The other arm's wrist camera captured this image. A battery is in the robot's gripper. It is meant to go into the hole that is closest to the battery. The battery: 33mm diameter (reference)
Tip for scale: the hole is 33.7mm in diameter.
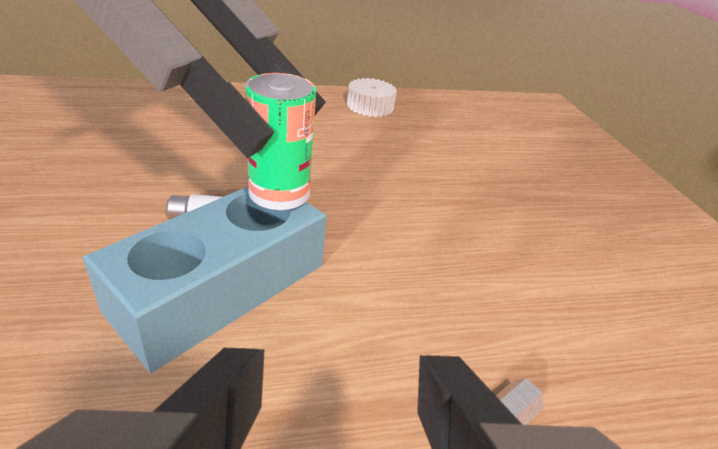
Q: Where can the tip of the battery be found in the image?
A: (279, 192)
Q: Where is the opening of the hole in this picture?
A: (258, 210)
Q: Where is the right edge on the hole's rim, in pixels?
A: (290, 210)
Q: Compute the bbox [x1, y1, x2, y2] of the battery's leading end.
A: [248, 175, 309, 210]
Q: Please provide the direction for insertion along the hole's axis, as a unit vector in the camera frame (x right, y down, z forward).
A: [-0.12, 0.79, 0.61]
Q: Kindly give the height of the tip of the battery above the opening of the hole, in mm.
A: 4.8 mm
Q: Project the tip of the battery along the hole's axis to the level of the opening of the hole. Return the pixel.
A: (279, 199)
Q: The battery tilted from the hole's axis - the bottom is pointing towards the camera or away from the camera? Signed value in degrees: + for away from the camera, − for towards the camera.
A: 0
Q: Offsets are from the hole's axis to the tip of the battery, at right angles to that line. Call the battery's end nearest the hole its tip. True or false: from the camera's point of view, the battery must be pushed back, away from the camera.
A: False
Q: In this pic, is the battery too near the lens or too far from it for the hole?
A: Too far
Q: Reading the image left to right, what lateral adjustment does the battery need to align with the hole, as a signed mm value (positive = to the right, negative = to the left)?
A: -11.1 mm
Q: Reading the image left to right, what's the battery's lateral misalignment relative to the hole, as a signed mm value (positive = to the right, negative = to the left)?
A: +11.1 mm
